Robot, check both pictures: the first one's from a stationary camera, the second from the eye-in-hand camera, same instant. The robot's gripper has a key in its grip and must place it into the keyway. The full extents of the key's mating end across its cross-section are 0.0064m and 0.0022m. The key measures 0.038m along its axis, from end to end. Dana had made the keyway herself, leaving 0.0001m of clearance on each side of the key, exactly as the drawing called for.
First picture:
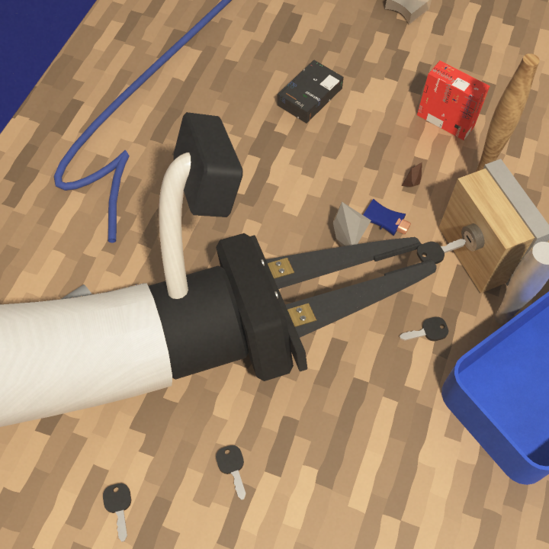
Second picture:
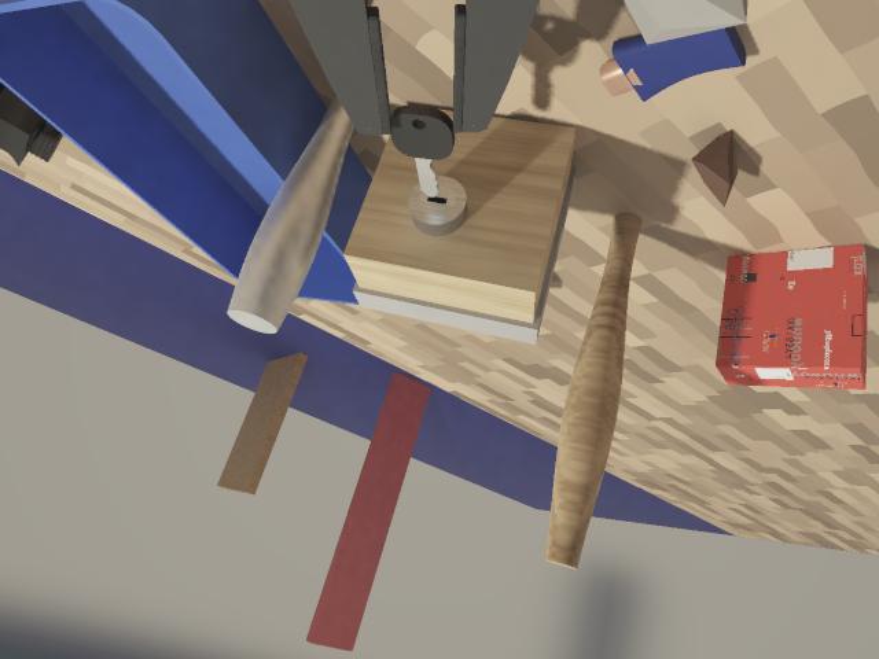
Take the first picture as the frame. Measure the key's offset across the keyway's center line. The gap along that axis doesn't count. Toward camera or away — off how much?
1.3 mm toward the camera.
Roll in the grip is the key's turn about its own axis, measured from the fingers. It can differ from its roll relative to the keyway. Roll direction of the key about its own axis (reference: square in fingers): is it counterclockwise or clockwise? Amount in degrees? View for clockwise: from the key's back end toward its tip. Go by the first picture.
13 deg clockwise
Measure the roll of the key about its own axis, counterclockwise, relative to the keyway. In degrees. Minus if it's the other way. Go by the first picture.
4
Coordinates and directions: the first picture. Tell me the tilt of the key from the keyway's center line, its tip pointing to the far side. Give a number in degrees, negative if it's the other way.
-1
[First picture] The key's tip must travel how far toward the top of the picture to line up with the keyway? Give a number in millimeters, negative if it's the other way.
0.5
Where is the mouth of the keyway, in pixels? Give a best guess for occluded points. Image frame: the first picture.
[468, 238]
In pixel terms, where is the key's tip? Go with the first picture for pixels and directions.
[464, 241]
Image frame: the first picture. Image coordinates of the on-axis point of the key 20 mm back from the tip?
[441, 249]
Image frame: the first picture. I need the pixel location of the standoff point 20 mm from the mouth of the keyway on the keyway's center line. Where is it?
[445, 247]
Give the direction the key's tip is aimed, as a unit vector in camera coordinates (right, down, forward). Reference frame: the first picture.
[0.93, -0.33, 0.19]
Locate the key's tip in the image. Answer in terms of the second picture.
[432, 194]
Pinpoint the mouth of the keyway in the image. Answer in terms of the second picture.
[437, 199]
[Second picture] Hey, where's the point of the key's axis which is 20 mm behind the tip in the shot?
[425, 154]
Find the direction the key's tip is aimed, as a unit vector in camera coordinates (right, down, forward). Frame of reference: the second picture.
[0.09, 0.40, 0.91]
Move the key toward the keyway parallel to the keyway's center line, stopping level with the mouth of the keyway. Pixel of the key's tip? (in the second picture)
[433, 201]
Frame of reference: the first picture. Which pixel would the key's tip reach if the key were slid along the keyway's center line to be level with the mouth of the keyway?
[469, 239]
